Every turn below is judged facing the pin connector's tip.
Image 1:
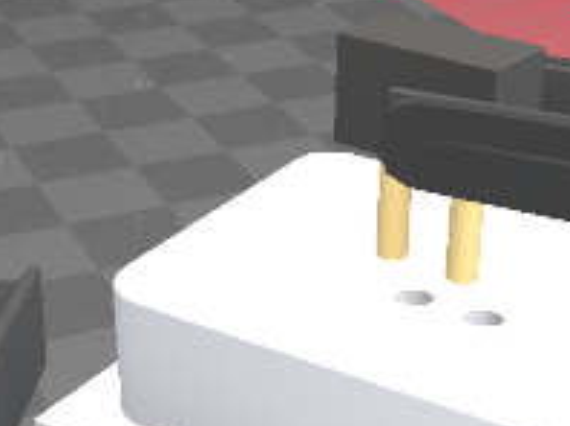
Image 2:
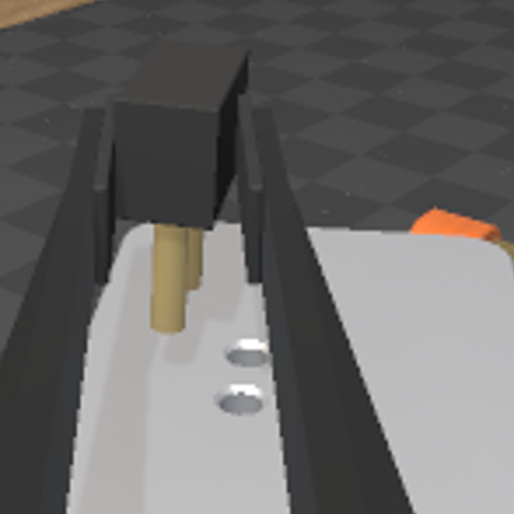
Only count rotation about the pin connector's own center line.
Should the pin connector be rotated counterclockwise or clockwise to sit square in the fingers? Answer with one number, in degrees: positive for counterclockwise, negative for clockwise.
-11
